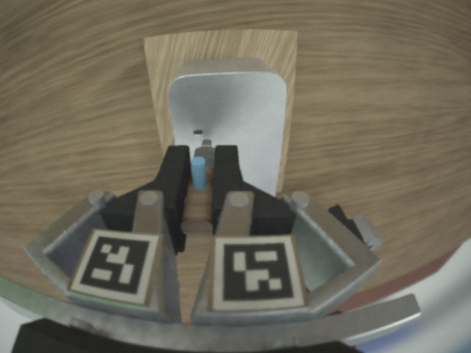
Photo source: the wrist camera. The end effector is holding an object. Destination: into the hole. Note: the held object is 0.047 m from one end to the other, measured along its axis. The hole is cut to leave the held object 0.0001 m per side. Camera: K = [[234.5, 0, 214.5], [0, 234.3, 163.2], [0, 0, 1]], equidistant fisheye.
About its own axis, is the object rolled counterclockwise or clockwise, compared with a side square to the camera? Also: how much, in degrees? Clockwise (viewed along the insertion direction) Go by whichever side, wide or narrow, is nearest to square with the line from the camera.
Hard to tell from this view: somewhere between 15° clockwise and 13° counterclockwise. A closer look or another angle would help.
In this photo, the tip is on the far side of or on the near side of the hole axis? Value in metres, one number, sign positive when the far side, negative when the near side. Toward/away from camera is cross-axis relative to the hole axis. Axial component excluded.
0.0028
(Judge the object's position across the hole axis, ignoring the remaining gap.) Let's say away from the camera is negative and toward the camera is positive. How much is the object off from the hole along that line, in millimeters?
-2.8 mm
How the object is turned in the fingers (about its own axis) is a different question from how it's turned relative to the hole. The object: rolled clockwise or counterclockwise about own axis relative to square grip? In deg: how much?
Unclear from this view: probably between 18° clockwise and 9° counterclockwise. A closer look or another angle would help.
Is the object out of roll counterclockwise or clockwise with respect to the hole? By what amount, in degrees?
Hard to tell from this view: somewhere between 24° clockwise and 4° counterclockwise. A closer look or another angle would help.
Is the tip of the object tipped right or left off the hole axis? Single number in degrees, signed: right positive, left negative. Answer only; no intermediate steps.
4
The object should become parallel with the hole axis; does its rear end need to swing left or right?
right
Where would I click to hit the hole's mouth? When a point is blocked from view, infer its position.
[198, 132]
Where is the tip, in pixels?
[207, 141]
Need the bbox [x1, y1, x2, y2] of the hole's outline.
[193, 130, 203, 134]
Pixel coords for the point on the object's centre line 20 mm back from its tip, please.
[203, 169]
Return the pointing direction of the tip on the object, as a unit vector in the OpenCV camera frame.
[0.03, -0.58, 0.82]
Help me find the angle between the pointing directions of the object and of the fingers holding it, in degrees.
0
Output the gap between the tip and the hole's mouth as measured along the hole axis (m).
0.0028
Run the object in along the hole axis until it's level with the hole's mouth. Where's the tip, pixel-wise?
[207, 138]
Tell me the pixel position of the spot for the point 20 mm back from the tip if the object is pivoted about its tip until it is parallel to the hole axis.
[207, 169]
